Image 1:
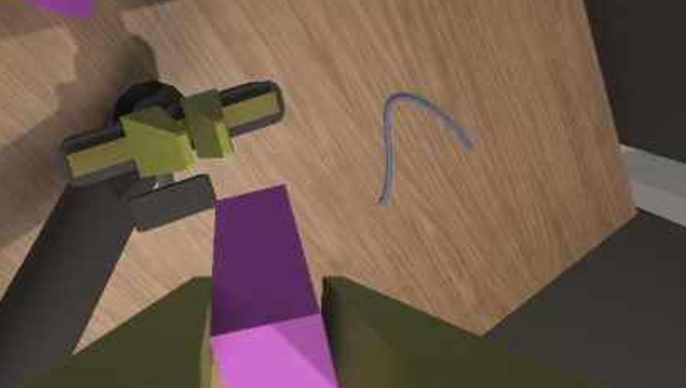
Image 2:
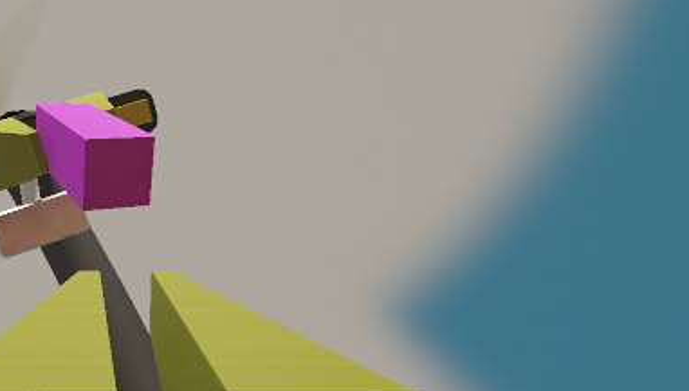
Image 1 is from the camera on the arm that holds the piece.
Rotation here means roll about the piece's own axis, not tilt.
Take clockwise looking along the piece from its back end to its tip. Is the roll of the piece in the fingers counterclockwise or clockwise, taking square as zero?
Counterclockwise
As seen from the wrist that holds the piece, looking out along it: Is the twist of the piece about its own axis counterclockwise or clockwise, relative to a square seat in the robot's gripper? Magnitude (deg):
Counterclockwise, 15°
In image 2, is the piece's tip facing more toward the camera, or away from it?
Toward
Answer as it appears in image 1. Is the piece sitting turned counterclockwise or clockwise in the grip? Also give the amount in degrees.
Counterclockwise, 15°
